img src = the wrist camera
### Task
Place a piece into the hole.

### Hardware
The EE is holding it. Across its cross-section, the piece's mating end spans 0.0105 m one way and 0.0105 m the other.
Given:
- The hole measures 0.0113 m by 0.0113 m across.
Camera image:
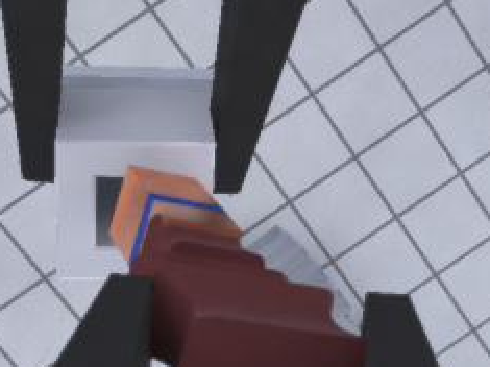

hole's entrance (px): (134, 213)
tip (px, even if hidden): (152, 204)
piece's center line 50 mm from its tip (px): (258, 350)
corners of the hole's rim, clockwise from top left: (96, 178), (174, 179), (172, 247), (95, 247)
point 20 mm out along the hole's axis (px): (136, 281)
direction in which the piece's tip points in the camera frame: [-0.36, -0.28, 0.89]
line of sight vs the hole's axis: 27°
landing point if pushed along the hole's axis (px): (151, 196)
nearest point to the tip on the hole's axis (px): (135, 221)
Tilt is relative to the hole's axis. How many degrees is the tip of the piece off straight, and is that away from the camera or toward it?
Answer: 7°, away from the camera
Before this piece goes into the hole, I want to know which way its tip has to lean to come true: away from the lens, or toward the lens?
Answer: Toward the lens
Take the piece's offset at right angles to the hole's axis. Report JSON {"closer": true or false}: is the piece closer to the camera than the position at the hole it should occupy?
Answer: {"closer": true}
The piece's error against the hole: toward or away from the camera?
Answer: Toward
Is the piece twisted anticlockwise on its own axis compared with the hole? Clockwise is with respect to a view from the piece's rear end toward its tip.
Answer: no
